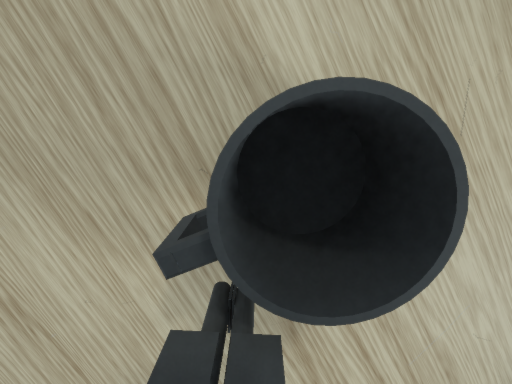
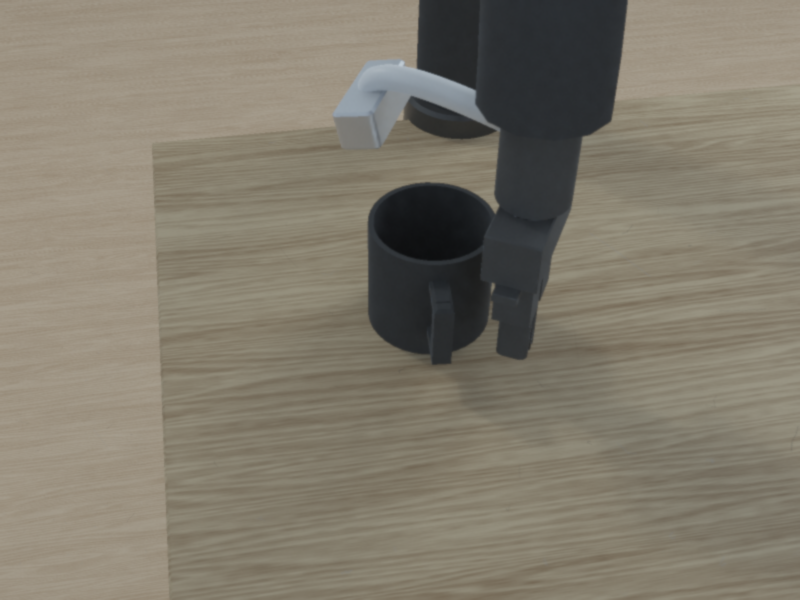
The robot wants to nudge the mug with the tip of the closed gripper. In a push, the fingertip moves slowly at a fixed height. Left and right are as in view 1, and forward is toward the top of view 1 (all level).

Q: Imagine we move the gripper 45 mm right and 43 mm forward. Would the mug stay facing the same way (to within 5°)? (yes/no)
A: no

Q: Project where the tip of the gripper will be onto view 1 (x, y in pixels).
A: (319, 225)
